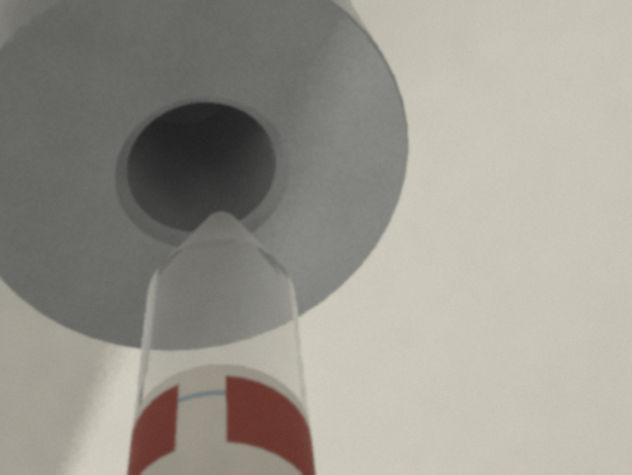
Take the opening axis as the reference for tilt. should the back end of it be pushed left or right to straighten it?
right

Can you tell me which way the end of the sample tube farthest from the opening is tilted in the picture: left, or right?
Left

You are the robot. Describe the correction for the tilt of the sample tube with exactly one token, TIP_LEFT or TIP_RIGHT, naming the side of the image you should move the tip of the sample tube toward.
TIP_LEFT

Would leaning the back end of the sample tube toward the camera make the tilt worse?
Yes

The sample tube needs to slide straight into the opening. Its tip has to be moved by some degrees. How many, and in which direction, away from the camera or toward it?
3 degrees, toward the camera.

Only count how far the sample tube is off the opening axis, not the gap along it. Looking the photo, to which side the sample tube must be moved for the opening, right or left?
Left

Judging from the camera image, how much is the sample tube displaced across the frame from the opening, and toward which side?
1.5 mm toward the right

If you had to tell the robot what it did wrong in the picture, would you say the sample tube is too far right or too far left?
I'd say it's too far right.

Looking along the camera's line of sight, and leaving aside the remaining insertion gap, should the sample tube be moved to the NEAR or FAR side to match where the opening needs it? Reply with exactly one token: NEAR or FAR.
NEAR

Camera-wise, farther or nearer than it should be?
Farther
